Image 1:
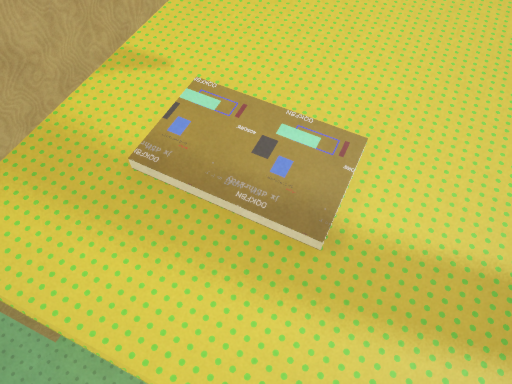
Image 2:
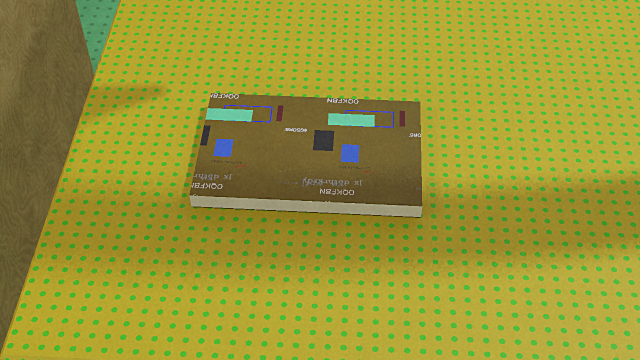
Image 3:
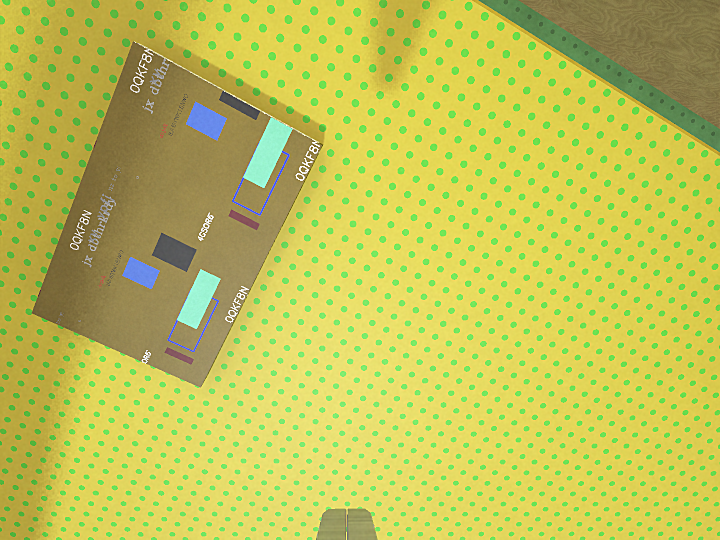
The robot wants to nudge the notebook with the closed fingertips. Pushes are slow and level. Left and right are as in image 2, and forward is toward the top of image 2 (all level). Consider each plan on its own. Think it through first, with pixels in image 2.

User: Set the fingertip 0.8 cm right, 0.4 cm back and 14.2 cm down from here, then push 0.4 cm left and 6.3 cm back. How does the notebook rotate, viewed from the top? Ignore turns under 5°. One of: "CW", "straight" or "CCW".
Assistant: Center of mass: [310, 152]
Path: [317, 62] to [310, 126]
Looking along the push, its line passes 0.1 cm right of the center of mass.
That leaves almost no lever to turn it.
Answer: straight

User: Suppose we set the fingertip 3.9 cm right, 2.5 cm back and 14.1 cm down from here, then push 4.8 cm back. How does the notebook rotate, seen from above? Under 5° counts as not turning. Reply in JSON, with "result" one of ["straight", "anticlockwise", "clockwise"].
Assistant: Center of mass: [310, 152]
Path: [362, 81] to [365, 131]
Looking along the push, its line passes 3.5 cm left of the center of mass.
Pushing on the left turns it clockwise.
Answer: {"result": "clockwise"}

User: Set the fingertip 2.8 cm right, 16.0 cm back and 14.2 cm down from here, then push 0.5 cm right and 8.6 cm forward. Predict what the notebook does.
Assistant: Center of mass: [310, 152]
Path: [350, 239] to [355, 133]
Looking along the push, its line passes 2.8 cm right of the center of mass.
Pushing on the right turns it counterclockwise.
Answer: It slides, and turns counterclockwise by about 35° (seen from above).

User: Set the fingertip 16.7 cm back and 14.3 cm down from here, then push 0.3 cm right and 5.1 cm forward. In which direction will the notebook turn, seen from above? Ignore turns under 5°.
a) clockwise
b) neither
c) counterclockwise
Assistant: Center of mass: [310, 152]
Path: [302, 250] to [308, 184]
Looking along the push, its line passes 0.1 cm right of the center of mass.
That leaves almost no lever to turn it.
Answer: b

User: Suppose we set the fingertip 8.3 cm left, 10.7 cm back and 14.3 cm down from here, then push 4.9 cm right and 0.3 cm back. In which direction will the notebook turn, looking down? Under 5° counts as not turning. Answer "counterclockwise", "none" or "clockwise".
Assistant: Center of mass: [310, 152]
Path: [169, 173] to [248, 176]
Looking along the push, its line passes 2.3 cm right of the center of mass.
Pushing on the right turns it counterclockwise.
Answer: counterclockwise

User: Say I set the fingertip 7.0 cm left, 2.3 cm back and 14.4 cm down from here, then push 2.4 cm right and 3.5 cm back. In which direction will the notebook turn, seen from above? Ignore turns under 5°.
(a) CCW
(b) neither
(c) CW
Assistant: Center of mass: [310, 152]
Path: [203, 82] to [234, 118]
Looking along the push, its line passes 2.4 cm right of the center of mass.
Pushing on the right turns it counterclockwise.
Answer: a
